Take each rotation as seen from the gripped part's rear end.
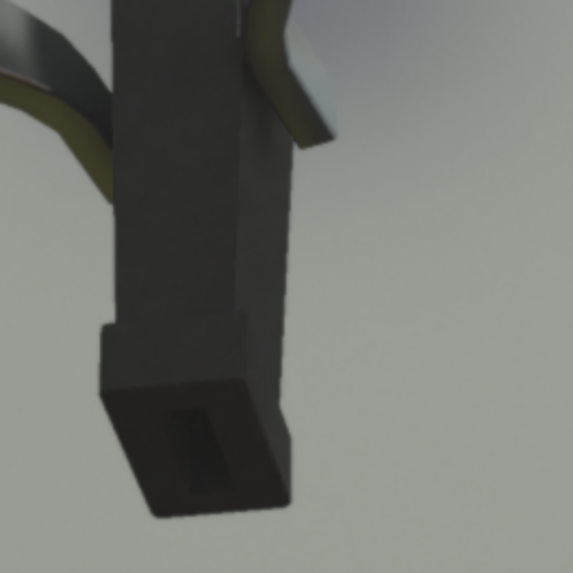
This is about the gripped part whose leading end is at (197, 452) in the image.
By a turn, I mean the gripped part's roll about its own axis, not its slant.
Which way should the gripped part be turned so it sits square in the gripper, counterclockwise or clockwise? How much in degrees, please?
clockwise, 10.8°

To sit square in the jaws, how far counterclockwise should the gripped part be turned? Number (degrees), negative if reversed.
-10.8
